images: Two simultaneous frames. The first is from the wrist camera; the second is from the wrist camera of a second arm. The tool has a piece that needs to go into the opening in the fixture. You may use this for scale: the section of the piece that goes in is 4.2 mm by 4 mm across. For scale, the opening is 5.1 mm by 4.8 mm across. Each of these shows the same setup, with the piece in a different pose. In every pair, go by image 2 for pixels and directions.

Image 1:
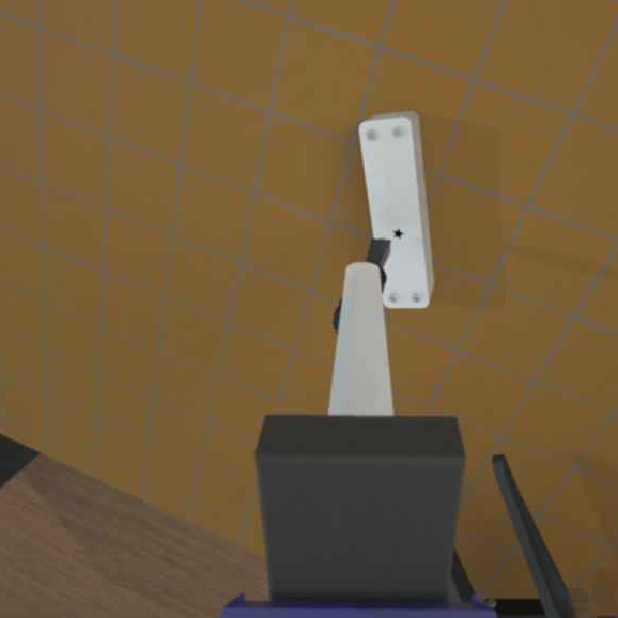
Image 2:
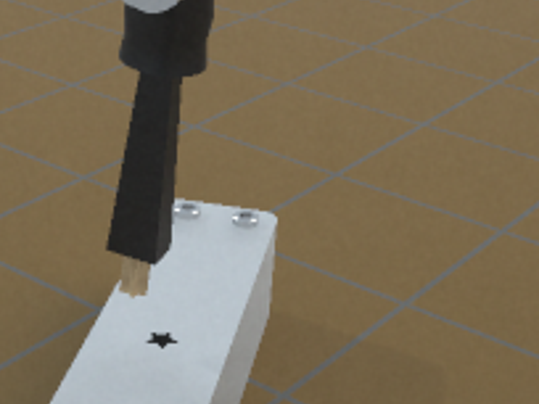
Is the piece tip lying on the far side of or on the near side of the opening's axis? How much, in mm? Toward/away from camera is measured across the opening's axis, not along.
Far side, 1.4 mm

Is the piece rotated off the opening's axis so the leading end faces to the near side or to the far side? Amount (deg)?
Far side, 1°

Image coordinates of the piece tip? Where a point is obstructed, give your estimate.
(133, 291)

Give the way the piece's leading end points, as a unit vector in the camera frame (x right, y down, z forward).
[-0.10, 0.89, 0.44]

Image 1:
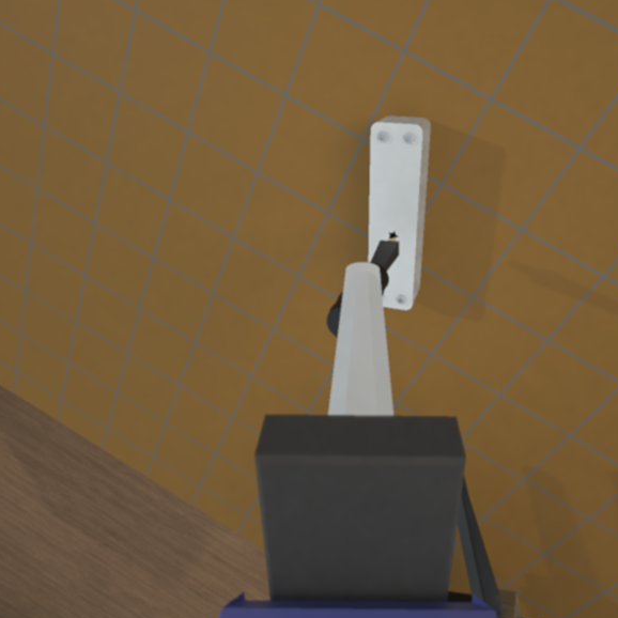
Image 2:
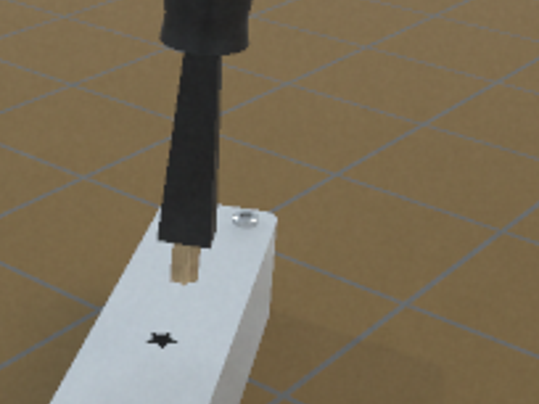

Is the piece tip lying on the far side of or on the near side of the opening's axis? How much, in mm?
Far side, 1.1 mm

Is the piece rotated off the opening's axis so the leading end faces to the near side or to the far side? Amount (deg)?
Near side, 1°

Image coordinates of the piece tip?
(182, 279)

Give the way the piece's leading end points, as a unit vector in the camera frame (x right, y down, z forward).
[-0.05, 0.91, 0.41]

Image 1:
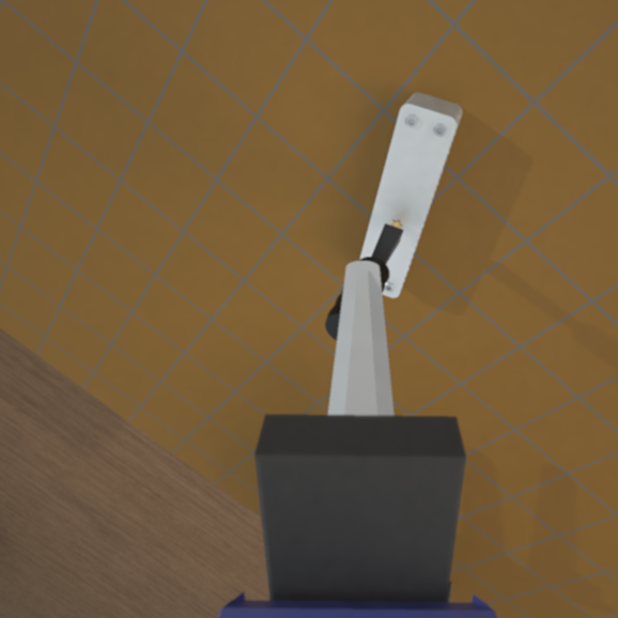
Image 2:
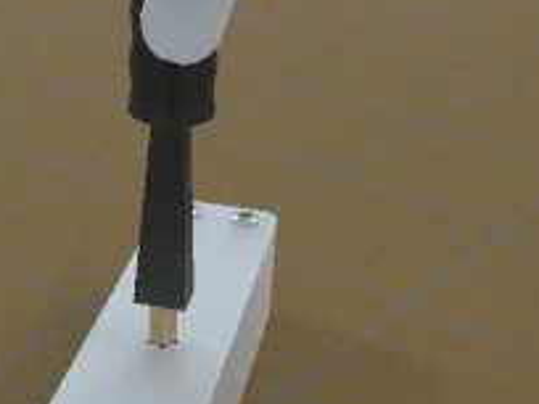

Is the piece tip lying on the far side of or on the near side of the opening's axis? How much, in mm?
0.0 mm

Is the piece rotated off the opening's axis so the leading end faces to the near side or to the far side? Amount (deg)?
0°

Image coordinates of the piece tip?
(162, 338)

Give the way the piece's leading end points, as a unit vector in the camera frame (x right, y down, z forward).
[-0.02, 0.91, 0.42]

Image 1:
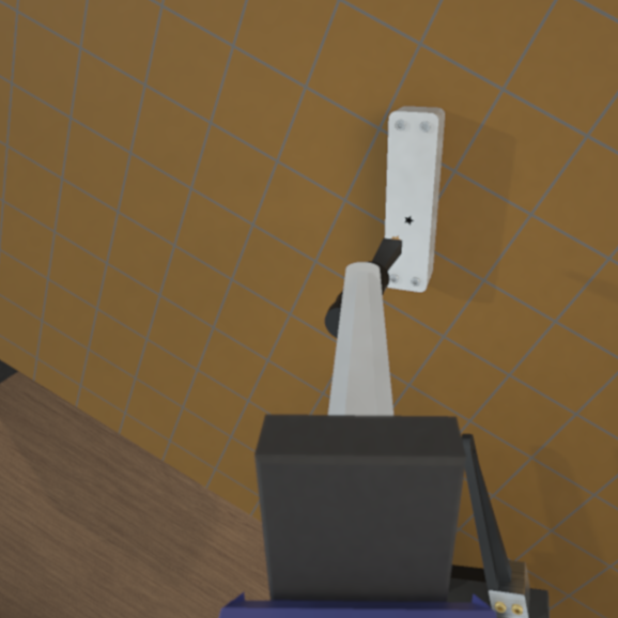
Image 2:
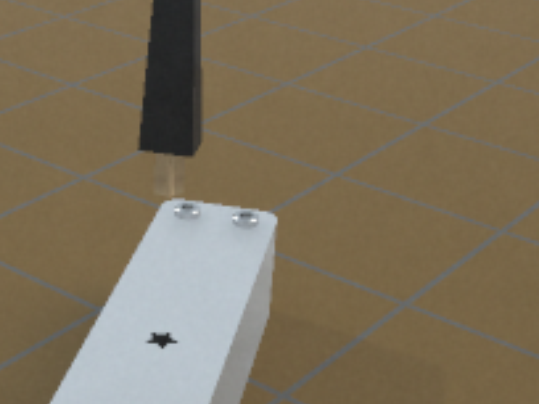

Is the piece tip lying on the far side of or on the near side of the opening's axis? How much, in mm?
0.0 mm

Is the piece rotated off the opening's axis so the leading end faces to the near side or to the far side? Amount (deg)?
0°

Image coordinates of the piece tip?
(168, 192)

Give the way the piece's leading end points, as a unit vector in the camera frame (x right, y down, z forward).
[-0.02, 0.91, 0.42]
